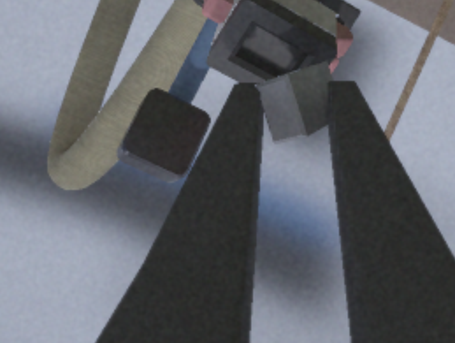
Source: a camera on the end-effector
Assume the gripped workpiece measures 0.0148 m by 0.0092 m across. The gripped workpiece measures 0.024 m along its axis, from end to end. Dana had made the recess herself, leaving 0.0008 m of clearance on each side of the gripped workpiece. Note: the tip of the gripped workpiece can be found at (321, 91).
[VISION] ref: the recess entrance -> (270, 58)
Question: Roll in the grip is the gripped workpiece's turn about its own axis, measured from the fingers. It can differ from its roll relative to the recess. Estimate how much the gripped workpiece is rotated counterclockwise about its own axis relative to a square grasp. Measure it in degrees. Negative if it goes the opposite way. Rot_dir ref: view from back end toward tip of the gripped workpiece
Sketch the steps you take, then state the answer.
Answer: Across its tip, its midline runs from (314, 68) to (329, 115)
Square in the fingers, that would run from (321, 67) to (322, 115)
So it's rolled about 18° counterclockwise
So: 18
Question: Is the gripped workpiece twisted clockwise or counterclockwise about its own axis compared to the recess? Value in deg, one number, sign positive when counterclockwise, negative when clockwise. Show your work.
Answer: Across its tip, its midline runs from (314, 68) to (329, 115)
Matched to the recess, that would run from (304, 75) to (339, 108)
So it's rolled about 33° clockwise
So: -33
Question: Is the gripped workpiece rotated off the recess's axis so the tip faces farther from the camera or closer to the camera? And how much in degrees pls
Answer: farther, 19 degrees
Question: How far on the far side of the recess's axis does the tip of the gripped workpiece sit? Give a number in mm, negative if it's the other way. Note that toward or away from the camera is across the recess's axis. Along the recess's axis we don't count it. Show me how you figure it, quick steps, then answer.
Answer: Tip at (321, 91), recess at (270, 58)
Gap along the axis ≈ 6.7 mm
Pushed straight in, it lands at (321, 78)
Its miss has a component of 16.5 px farther from the camera
Scale that way ≈ 3.18 px/mm
Offset = 16.5 / 3.18 = 5.2 mm
So: 5.2
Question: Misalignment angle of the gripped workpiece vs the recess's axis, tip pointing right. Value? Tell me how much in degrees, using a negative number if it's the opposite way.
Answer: 26
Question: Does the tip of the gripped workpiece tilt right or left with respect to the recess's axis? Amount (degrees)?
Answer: right, 26 degrees
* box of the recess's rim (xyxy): [234, 27, 307, 86]
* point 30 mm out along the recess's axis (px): (261, 124)
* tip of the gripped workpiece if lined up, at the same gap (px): (269, 71)
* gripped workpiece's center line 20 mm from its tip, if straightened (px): (321, 138)
